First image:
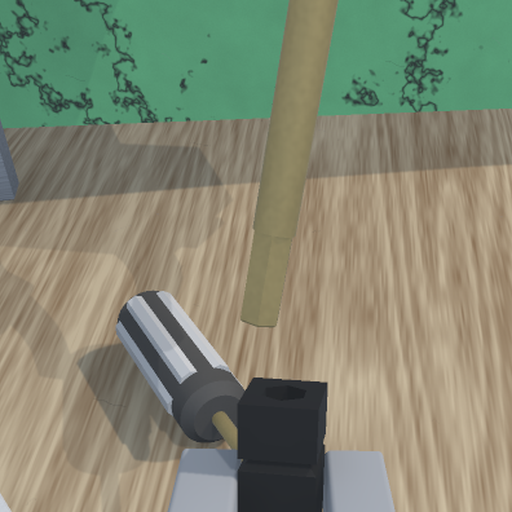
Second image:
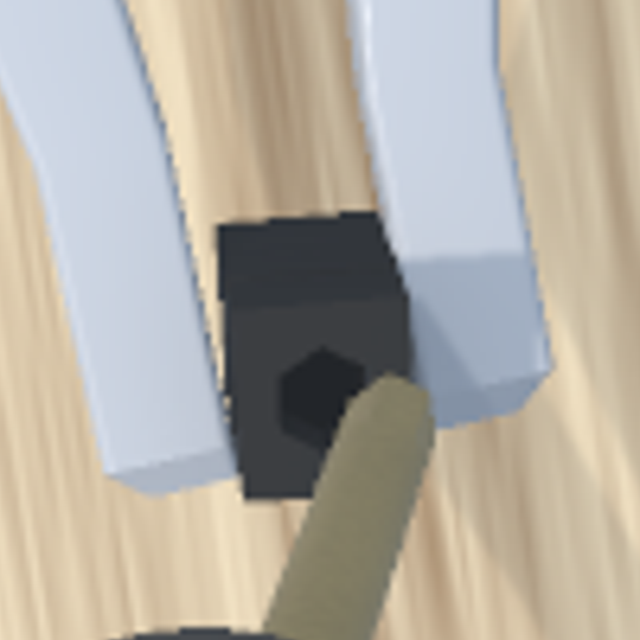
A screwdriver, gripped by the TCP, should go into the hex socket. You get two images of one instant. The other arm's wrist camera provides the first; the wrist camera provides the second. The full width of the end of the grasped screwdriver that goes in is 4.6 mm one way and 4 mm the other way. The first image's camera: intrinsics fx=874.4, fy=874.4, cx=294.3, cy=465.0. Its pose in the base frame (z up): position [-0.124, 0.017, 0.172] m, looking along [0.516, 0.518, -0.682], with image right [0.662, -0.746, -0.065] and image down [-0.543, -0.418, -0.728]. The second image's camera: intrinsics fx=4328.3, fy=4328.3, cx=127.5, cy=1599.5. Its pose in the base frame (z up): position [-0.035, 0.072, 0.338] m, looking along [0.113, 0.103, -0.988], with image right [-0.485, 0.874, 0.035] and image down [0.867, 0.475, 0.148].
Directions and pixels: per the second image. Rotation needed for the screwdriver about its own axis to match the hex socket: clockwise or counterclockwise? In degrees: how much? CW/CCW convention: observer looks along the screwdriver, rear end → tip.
5 degrees clockwise
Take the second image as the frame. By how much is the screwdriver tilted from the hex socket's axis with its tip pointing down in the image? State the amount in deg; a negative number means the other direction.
0
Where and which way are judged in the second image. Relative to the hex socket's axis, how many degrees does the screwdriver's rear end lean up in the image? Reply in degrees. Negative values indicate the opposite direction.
0
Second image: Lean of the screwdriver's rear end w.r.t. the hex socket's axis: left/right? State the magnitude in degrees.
9 degrees left
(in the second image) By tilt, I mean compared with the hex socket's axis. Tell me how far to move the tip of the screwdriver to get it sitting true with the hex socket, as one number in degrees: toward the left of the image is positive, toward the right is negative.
9°
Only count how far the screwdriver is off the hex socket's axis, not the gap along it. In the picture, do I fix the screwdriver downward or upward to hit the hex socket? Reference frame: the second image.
Fix it downward in the picture.
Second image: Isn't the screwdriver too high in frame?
Yes
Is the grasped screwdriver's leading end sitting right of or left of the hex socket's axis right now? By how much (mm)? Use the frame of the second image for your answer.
2.9 mm right
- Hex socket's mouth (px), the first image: (284,392)
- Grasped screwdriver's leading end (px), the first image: (258,322)
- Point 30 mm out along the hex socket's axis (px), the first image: (290,112)
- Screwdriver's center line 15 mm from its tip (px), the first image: (282,183)
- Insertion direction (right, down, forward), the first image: [-0.03, 0.91, 0.40]
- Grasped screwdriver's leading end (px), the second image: (393,418)
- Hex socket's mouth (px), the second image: (325,401)
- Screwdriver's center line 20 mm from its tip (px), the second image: (356,524)
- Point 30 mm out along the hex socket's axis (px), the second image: (365,556)
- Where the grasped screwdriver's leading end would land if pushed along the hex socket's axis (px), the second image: (381,379)
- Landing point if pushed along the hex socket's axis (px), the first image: (258,393)
